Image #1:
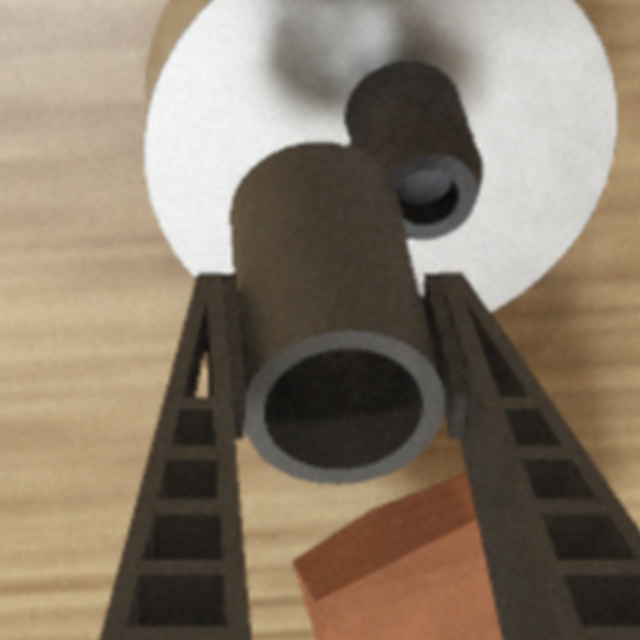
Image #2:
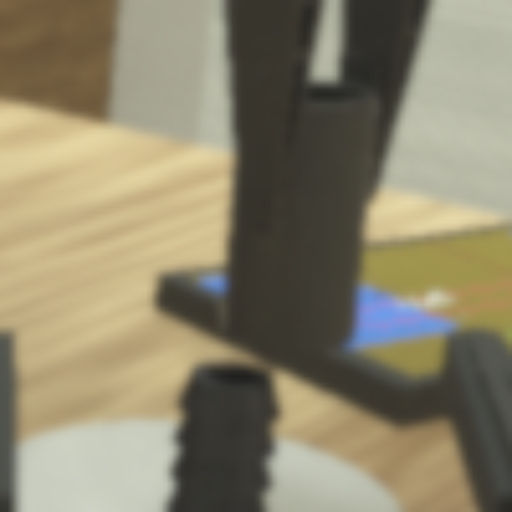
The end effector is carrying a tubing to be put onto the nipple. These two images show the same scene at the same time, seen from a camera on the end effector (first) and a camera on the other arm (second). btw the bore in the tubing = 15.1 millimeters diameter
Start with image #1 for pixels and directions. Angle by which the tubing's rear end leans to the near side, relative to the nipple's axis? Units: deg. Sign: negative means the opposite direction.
-2
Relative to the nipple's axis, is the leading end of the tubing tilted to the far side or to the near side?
Near side
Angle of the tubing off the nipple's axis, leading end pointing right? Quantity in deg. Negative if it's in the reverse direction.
1
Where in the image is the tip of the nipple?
(427, 198)
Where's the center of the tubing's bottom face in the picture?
(313, 212)
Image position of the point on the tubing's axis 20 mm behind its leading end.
(329, 319)
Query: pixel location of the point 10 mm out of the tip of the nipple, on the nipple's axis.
(440, 244)
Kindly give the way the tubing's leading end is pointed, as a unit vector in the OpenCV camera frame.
[0.00, -0.60, 0.80]
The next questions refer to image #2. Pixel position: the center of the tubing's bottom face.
(287, 332)
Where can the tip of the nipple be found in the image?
(232, 374)
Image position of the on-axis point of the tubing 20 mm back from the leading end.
(299, 194)
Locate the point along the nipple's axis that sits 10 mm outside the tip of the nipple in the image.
(240, 305)
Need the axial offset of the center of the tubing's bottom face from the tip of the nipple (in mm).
3
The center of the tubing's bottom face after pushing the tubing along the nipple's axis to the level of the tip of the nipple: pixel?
(285, 353)
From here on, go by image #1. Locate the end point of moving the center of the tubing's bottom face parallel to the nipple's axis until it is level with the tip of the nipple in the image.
(310, 198)
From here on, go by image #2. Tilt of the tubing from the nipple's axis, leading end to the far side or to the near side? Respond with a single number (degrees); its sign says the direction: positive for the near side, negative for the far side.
1
